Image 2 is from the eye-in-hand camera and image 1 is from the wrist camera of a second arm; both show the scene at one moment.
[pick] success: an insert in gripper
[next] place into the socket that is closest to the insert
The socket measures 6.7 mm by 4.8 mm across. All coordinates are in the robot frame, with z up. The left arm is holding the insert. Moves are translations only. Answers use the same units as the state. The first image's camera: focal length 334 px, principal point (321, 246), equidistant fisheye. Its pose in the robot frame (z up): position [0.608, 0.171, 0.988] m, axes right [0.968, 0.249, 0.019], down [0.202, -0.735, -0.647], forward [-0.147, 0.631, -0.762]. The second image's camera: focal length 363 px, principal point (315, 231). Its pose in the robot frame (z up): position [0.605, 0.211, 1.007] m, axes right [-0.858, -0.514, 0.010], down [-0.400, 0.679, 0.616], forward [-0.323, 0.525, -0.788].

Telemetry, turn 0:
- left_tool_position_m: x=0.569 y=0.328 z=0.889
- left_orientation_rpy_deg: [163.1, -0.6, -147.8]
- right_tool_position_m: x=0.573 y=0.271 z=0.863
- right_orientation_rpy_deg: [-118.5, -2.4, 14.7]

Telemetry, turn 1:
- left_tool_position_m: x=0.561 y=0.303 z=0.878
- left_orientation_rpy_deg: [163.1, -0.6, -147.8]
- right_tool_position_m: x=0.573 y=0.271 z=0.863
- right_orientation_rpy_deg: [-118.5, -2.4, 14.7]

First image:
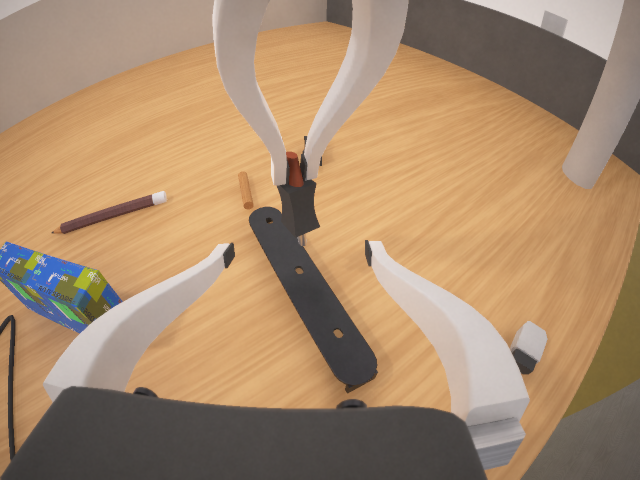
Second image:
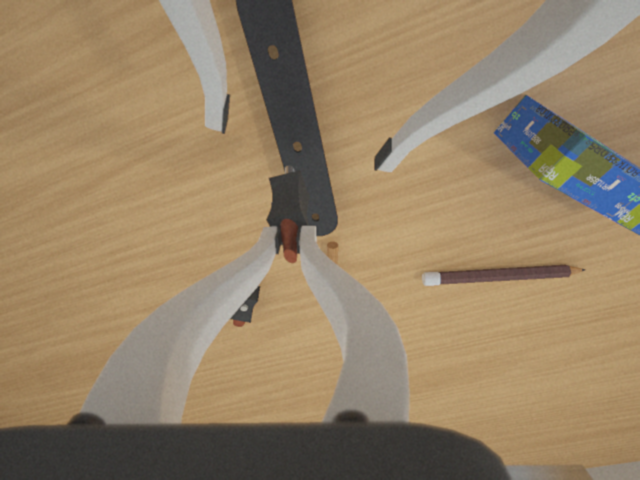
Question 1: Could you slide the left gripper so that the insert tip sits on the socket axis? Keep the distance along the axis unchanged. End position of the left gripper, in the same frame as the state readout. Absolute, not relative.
x=0.559 y=0.299 z=0.878
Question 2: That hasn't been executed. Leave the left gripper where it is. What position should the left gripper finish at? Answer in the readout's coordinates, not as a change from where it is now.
x=0.561 y=0.303 z=0.878
